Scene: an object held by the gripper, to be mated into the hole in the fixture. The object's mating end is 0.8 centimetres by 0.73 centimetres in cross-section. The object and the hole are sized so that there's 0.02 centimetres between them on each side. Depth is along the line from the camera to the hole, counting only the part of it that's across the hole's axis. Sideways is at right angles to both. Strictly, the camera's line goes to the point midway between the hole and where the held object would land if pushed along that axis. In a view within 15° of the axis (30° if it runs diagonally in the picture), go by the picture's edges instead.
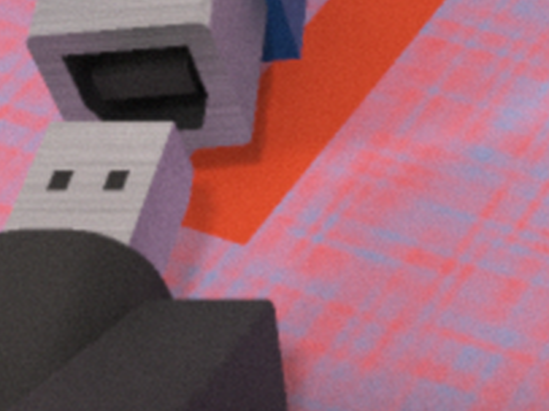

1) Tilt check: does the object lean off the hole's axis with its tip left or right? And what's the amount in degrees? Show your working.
Tip at (131, 159)
10 mm back along its center line: (89, 269)
If it were straight, that would be at (111, 271)
The difference has a component of 21.9 px left
At about 17.34 px/mm, that's 21.9 / 17.34 = 1.3 mm
Its rear end leans asin(1.3 / 10) = 7° that way, so its tip points right
Final answer: right, 7 degrees
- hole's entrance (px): (142, 92)
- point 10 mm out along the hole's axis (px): (123, 197)
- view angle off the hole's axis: 44 degrees
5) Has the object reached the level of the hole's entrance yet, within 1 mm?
no
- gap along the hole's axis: 6.4 mm
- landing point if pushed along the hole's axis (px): (143, 93)
